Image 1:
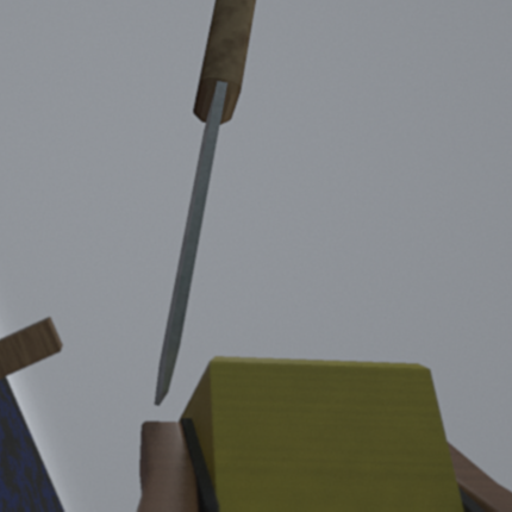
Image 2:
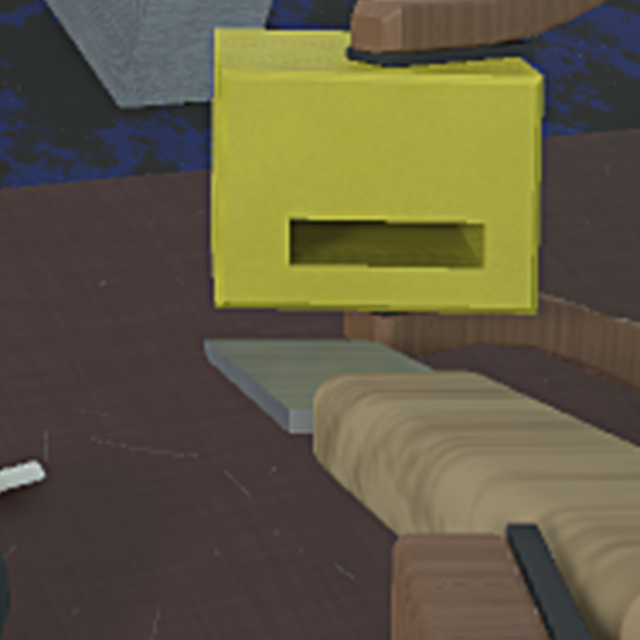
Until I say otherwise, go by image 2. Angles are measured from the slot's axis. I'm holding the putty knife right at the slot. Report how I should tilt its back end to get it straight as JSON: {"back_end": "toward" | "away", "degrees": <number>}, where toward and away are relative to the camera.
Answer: {"back_end": "away", "degrees": 8.5}
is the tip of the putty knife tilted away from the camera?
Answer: yes
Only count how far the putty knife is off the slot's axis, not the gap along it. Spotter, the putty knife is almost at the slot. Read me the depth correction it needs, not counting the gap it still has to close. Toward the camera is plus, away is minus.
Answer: +8.1 mm
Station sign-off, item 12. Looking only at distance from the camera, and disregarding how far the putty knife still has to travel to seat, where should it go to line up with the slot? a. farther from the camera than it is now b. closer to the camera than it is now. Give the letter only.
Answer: b
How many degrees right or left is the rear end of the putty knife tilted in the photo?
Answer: 9.6° right.
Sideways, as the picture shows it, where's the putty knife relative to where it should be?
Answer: Too far left
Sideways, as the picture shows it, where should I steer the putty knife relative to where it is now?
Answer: Further right
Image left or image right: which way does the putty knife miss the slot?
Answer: Image left
